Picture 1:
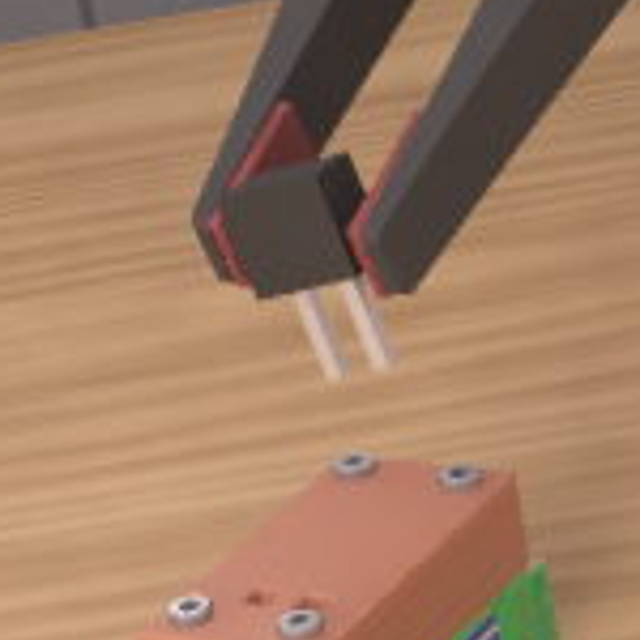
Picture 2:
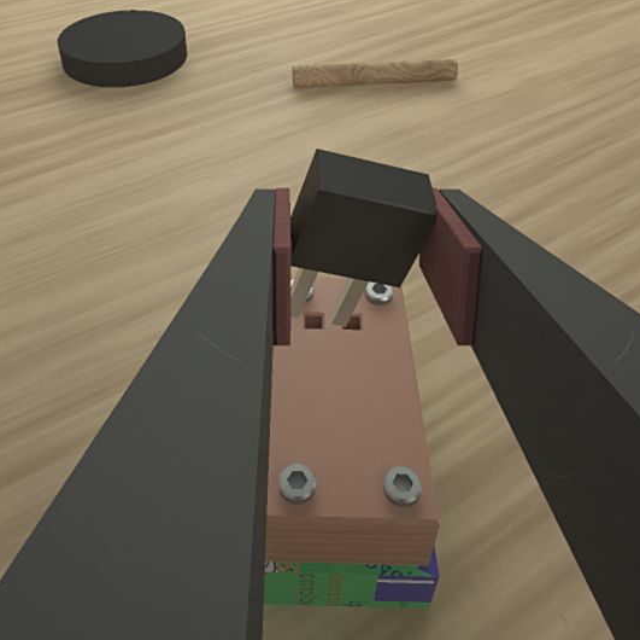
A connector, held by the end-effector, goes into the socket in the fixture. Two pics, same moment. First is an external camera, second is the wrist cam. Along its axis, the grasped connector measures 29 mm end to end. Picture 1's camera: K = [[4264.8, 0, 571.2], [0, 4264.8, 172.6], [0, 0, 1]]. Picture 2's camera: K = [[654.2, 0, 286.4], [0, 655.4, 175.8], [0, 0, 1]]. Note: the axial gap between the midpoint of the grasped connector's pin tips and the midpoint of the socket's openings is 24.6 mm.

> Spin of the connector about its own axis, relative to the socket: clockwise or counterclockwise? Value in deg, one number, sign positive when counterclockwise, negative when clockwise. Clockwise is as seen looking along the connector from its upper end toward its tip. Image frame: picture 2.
1

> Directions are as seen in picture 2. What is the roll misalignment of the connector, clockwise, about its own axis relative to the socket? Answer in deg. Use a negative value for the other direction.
-1
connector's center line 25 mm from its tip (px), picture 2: (367, 201)
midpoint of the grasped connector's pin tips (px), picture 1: (363, 370)
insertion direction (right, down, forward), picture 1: [0.14, 0.92, 0.37]

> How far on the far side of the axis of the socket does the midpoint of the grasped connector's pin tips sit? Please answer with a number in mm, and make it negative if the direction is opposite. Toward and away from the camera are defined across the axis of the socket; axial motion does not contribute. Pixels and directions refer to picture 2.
-20.6

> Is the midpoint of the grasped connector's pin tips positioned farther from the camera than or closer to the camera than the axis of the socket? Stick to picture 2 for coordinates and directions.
closer

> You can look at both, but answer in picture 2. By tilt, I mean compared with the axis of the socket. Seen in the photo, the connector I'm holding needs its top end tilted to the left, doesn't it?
Yes

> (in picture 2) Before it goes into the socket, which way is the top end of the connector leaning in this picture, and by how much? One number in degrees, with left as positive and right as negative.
-16°
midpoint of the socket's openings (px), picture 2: (332, 321)
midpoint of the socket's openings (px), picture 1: (286, 599)
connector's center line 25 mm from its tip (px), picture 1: (292, 202)
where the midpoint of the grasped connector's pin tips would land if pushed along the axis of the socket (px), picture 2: (311, 405)
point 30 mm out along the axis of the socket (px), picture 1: (248, 397)
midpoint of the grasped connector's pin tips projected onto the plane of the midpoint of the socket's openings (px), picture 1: (392, 532)
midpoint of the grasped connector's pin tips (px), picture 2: (314, 315)
